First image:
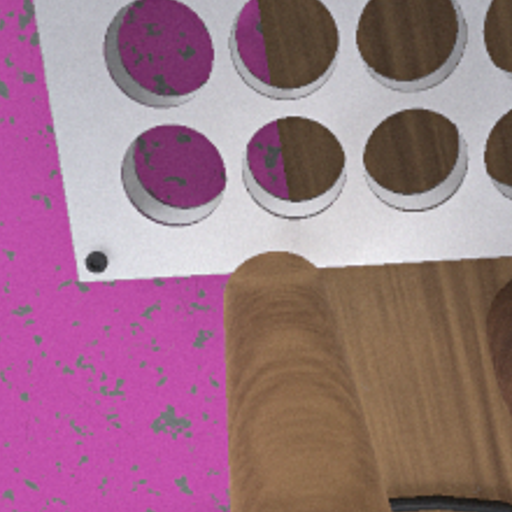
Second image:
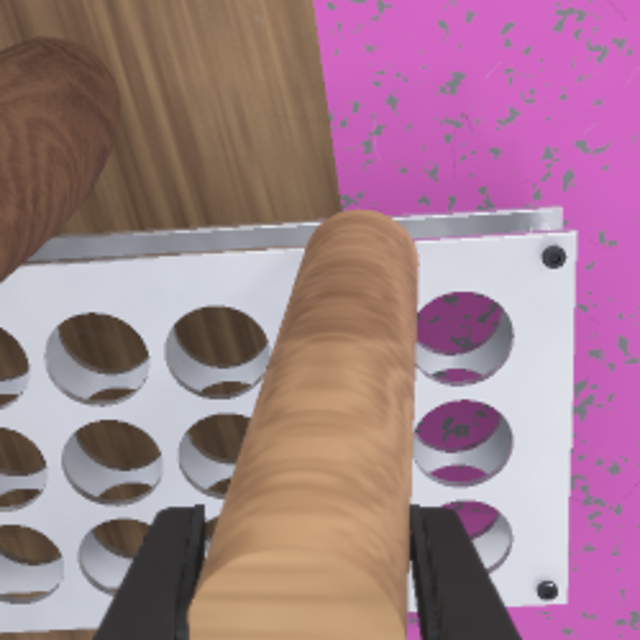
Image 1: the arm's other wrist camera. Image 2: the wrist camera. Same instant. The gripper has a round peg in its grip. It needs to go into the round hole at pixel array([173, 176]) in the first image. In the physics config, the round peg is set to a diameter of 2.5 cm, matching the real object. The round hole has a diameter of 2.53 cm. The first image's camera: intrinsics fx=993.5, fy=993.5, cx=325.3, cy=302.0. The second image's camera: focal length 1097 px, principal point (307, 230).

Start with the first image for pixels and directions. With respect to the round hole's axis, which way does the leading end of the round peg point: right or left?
left

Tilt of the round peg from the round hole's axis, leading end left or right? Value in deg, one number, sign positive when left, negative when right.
+7

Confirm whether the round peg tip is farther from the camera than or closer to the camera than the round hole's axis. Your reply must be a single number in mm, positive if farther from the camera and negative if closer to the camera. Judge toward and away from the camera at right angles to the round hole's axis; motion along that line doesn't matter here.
+16.7

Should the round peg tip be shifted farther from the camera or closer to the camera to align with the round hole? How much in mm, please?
closer, 16.7 mm

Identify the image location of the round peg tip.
(276, 300)

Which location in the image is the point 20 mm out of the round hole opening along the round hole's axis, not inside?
(161, 198)

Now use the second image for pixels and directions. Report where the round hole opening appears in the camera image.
(460, 339)

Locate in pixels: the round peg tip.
(361, 264)

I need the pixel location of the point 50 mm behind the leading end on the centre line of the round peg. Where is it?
(343, 366)

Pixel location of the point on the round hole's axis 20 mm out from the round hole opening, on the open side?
(472, 381)

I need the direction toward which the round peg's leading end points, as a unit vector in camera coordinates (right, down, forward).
[0.11, -0.32, 0.94]

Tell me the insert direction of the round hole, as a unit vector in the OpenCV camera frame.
[0.00, -0.36, 0.93]

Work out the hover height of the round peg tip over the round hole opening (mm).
15.3 mm

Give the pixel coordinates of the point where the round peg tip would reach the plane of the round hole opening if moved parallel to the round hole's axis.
(358, 238)

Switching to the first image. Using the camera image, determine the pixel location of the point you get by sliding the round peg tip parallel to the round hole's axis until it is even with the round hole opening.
(279, 278)
